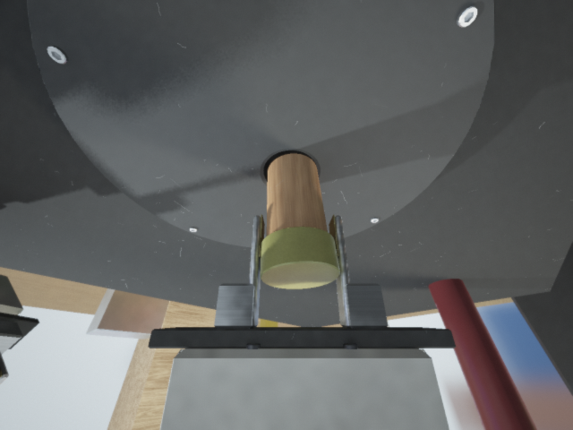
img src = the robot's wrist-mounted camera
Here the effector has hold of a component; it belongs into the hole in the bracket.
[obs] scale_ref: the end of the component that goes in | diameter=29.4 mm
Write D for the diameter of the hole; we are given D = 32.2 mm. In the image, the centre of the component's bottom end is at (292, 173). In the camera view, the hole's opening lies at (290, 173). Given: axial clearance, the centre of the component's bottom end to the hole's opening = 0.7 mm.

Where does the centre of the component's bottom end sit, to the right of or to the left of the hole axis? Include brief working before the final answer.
Tip at (292, 173), hole at (290, 173)
Gap along the axis ≈ 0.7 mm
Pushed straight in, it lands at (292, 172)
Its miss has a component of 2.2 px right
Scale that way ≈ 1.67 px/mm
Offset = 2.2 / 1.67 = 1.3 mm
Answer: right
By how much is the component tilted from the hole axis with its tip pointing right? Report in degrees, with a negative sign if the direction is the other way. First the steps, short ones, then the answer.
Tip at (292, 173)
50 mm back along its center line: (298, 250)
If it were straight, that would be at (296, 248)
The difference has a component of 2.0 px right
At about 2.19 px/mm, that's 2.0 / 2.19 = 0.9 mm
Its tail end leans asin(0.9 / 50) = 1° that way, so its tip points left
Answer: -1
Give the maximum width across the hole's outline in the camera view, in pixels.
54 px
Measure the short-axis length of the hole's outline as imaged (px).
40 px
